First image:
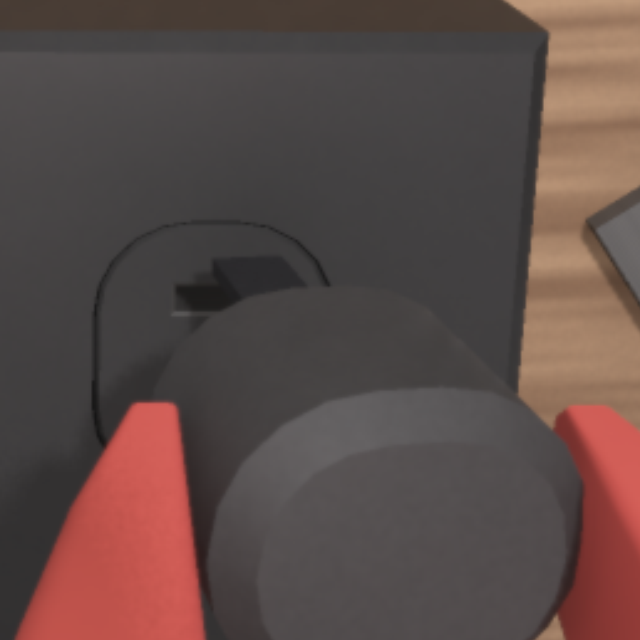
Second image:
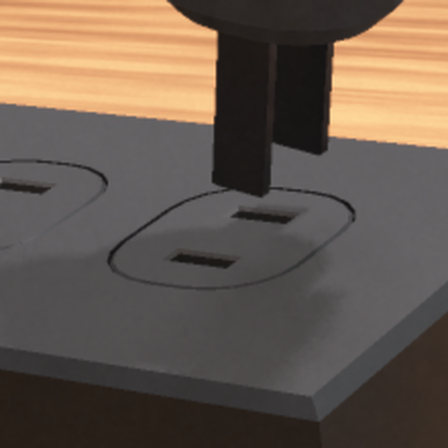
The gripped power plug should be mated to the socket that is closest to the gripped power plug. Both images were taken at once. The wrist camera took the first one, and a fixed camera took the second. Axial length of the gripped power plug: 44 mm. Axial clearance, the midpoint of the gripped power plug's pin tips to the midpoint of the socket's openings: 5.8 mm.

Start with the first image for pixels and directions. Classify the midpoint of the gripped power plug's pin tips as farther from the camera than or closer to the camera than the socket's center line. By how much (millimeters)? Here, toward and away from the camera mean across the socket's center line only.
4.9 mm closer

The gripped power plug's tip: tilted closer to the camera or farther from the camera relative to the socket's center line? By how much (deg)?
2° closer

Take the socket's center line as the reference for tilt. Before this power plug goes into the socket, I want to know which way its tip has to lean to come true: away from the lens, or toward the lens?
Away from the lens

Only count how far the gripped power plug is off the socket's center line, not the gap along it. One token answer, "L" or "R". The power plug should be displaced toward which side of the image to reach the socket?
L

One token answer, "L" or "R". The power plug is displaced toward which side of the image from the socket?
R

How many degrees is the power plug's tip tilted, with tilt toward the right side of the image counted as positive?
-9°
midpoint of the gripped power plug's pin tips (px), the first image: (243, 329)
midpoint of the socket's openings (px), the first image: (212, 362)
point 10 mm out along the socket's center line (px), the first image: (221, 405)
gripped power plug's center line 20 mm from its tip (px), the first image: (307, 419)
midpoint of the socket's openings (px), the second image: (232, 236)
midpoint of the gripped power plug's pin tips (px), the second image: (270, 169)
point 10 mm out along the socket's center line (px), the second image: (222, 149)
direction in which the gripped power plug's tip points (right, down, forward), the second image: [0.00, 0.85, 0.53]
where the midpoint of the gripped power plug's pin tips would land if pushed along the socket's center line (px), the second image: (275, 219)
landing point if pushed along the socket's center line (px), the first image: (236, 306)

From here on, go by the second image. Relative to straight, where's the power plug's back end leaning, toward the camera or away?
It's leaning toward the camera.

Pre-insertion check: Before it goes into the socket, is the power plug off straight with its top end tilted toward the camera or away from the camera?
Its top end is tilted 5° toward the camera.
